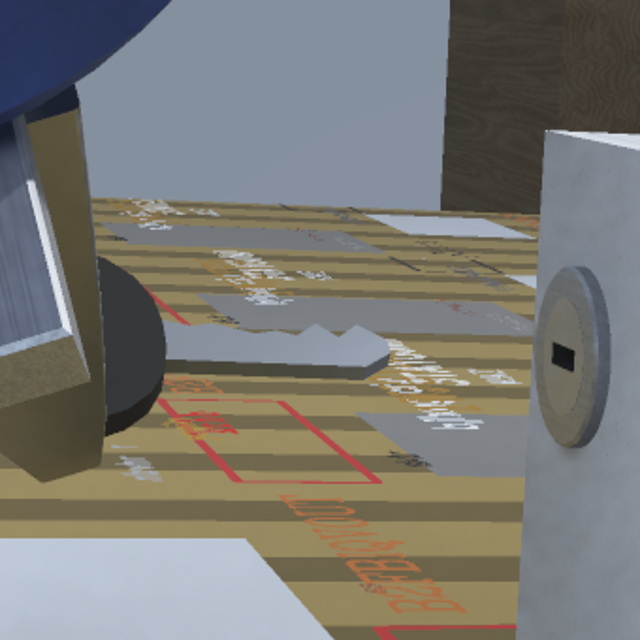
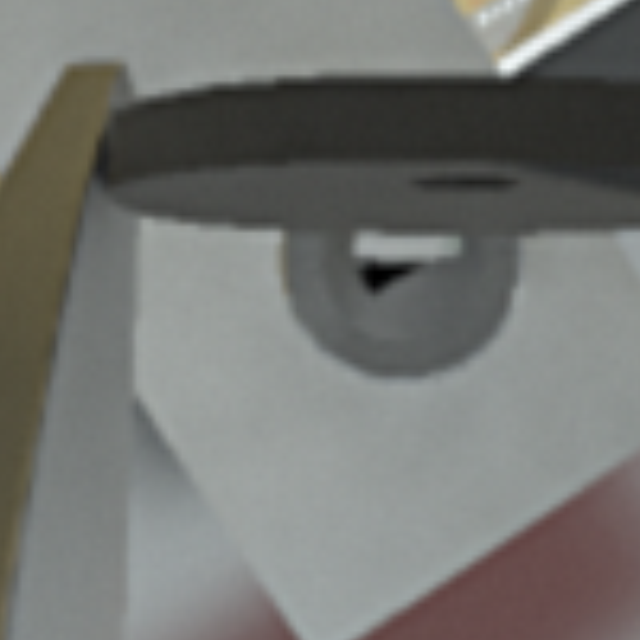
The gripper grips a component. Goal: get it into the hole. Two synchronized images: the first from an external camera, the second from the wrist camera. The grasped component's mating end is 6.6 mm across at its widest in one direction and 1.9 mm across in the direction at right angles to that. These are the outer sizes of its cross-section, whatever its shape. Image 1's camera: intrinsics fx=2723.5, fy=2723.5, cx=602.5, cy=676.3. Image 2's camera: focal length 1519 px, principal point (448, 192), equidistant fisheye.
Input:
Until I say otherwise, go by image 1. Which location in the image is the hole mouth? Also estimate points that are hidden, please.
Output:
(563, 357)

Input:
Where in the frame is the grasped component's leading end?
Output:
(387, 353)

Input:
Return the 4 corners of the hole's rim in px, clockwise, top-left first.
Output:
(553, 341), (575, 350), (573, 373), (552, 363)

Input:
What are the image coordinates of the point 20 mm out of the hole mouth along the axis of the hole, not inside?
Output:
(383, 354)

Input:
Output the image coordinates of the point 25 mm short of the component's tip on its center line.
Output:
(147, 343)

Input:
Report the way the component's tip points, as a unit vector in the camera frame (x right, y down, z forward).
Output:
[0.95, 0.00, 0.32]

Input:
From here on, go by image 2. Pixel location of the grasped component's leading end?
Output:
(403, 244)

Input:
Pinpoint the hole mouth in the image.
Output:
(401, 260)

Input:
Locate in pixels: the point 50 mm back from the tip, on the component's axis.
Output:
(478, 121)

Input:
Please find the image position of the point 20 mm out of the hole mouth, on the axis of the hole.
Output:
(402, 242)

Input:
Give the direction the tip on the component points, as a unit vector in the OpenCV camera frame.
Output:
[-0.08, 0.11, 0.99]

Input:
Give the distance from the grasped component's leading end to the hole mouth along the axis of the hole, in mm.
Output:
19.5 mm

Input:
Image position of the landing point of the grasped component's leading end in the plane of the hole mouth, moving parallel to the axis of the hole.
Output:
(402, 261)

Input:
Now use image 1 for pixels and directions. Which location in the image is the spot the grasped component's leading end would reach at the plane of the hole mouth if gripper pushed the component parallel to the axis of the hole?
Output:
(563, 356)

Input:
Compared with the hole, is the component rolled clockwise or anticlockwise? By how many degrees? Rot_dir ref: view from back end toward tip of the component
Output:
Clockwise, 34 deg

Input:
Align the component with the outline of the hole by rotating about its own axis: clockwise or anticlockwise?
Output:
Anticlockwise

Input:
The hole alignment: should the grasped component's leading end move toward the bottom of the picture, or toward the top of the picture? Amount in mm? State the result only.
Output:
Down, 0.1 mm

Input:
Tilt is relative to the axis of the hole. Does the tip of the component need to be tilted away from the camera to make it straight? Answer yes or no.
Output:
yes

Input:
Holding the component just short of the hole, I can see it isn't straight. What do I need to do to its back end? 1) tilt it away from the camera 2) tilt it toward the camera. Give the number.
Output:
2

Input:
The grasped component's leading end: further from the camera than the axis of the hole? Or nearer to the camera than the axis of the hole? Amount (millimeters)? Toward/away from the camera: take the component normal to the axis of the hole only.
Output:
0.0 mm

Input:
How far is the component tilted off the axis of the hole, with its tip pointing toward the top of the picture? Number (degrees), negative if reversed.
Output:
-1
